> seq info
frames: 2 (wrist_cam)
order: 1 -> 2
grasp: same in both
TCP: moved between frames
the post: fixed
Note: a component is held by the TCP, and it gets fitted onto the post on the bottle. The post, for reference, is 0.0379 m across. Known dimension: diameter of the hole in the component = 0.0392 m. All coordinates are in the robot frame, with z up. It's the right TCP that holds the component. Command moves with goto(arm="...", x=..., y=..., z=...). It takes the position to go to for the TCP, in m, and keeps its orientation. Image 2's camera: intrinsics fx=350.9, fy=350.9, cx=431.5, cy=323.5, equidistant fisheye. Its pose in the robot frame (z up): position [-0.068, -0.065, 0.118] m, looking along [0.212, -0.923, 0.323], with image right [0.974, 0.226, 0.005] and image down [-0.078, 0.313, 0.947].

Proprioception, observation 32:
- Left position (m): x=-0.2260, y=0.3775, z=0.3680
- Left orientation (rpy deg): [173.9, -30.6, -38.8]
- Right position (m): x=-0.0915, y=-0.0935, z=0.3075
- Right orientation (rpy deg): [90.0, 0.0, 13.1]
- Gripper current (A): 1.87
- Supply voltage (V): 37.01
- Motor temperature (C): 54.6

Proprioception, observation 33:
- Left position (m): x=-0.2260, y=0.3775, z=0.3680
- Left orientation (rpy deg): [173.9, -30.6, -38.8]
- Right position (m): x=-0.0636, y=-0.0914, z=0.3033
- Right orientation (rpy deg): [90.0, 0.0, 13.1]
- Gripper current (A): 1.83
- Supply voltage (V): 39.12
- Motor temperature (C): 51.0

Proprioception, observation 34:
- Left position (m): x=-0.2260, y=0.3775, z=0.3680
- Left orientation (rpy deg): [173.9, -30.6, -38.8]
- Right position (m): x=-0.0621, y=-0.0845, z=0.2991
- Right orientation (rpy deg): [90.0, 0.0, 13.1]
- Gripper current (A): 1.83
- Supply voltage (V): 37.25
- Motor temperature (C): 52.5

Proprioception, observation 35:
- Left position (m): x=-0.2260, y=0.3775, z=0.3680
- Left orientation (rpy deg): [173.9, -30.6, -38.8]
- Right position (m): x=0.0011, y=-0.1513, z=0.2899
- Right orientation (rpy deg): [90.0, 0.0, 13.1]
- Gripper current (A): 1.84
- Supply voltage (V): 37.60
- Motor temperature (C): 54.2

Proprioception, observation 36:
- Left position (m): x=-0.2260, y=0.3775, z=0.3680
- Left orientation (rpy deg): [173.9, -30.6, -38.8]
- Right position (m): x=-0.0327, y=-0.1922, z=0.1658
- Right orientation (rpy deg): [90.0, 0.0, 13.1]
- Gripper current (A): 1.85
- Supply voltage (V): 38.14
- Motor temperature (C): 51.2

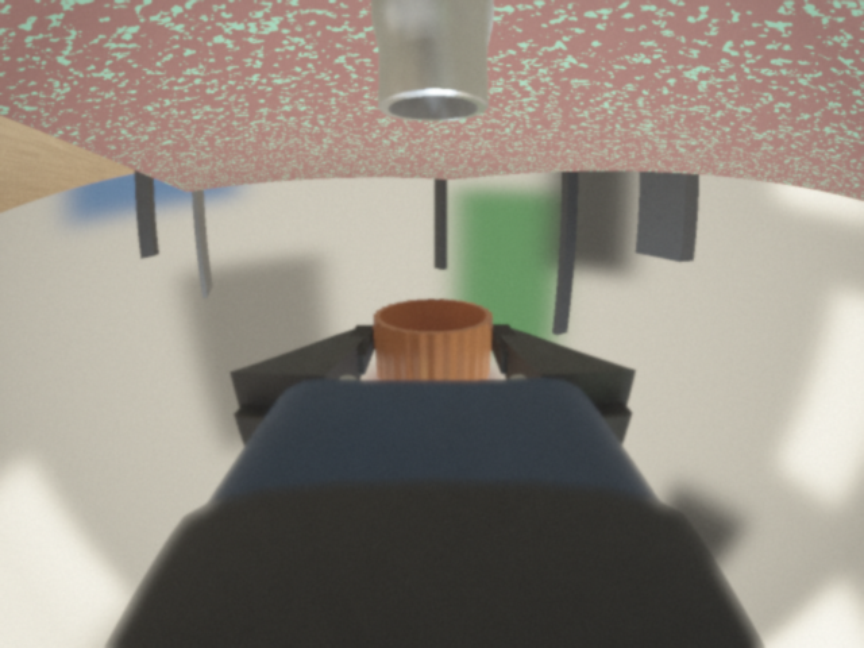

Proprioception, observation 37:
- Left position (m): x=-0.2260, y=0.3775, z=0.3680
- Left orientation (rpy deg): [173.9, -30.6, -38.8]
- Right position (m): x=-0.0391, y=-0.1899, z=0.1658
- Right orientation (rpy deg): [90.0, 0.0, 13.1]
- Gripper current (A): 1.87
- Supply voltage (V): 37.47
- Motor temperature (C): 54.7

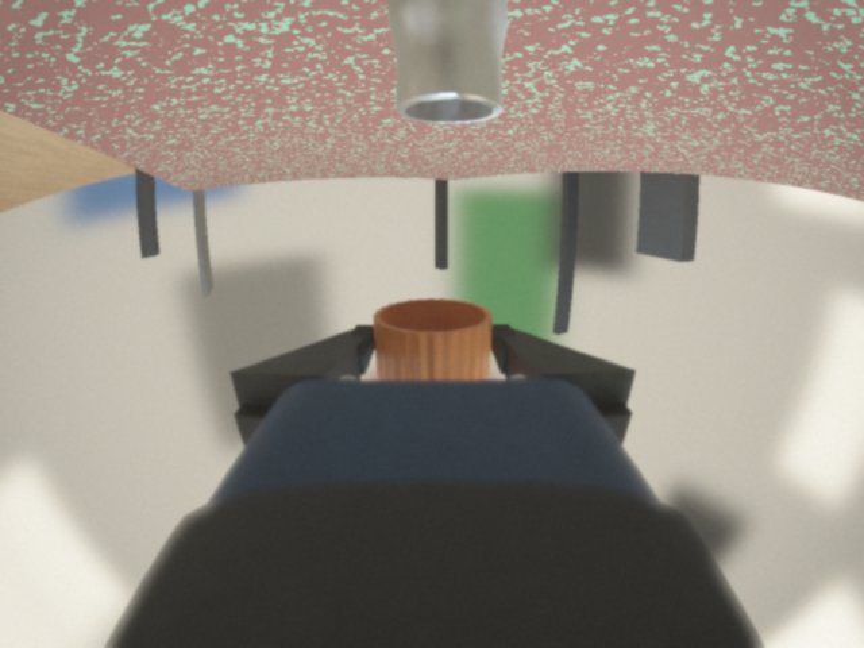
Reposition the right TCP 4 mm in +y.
goto(arm="right", x=-0.0391, y=-0.1859, z=0.1658)
